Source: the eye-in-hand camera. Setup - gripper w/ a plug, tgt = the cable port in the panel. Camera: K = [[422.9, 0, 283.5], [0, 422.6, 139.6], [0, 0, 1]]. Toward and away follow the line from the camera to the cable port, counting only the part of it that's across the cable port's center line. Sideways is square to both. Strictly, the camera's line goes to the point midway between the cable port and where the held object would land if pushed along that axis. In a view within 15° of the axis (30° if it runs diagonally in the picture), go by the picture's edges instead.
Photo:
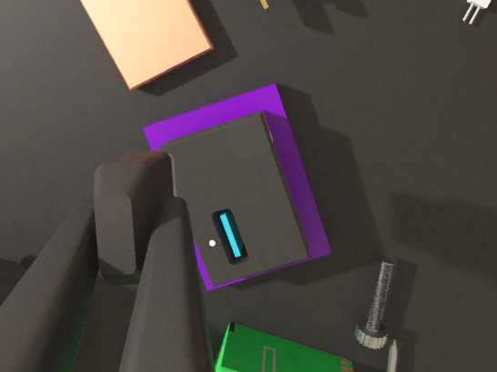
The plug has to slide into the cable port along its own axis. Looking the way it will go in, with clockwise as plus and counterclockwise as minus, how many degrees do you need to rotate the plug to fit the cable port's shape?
-16°
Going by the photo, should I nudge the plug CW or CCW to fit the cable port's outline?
Nudge it 16° CCW.
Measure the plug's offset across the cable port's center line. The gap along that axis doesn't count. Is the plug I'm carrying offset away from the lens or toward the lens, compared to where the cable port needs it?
It's offset toward the lens.
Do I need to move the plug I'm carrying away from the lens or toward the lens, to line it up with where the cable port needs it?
I need to move it away from the lens.
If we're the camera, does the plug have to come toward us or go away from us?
away from us
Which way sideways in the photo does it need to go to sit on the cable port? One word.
right
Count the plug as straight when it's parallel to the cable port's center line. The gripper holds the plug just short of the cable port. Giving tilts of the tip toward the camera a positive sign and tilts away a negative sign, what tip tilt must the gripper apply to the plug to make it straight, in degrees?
+5°
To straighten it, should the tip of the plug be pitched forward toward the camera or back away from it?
The tip should be pitched forward toward the camera.
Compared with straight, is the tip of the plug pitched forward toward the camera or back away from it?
The tip is pitched back away from the camera.
